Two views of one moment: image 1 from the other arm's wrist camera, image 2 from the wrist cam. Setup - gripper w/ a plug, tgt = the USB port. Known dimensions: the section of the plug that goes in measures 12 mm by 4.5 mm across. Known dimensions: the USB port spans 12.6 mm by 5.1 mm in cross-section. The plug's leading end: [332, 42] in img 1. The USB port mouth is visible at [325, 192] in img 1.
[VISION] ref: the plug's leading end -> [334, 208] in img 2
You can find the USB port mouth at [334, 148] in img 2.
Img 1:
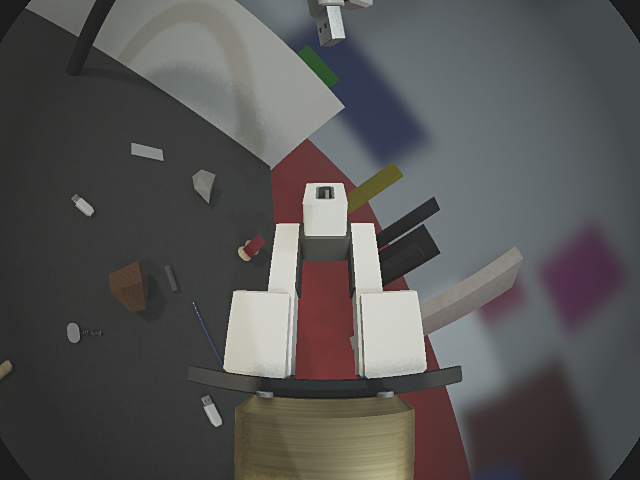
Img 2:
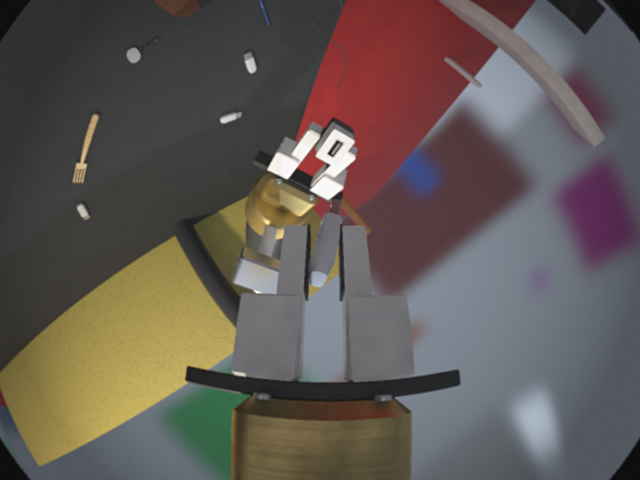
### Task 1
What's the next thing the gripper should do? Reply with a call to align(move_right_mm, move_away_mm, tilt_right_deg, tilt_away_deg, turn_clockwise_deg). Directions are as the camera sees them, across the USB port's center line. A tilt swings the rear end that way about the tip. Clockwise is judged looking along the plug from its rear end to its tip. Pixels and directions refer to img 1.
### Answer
align(-3.0, 6.9, 8, 4, 17)
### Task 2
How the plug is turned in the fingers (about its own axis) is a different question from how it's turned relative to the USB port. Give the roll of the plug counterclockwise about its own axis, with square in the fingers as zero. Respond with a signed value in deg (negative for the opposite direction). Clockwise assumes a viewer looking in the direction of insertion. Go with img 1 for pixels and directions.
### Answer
-15
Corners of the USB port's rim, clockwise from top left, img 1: [318, 187], [331, 187], [332, 198], [318, 198]
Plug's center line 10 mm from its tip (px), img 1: [327, 16]
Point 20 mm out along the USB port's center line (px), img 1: [324, 142]
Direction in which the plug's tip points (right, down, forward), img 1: [0.15, 0.80, 0.58]
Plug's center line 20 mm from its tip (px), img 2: [327, 237]
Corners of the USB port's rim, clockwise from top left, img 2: [336, 139], [343, 143], [333, 157], [326, 153]
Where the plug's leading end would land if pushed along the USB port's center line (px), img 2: [332, 158]
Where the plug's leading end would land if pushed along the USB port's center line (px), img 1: [332, 199]
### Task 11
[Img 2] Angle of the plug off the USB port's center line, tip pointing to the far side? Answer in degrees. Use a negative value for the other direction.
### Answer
1
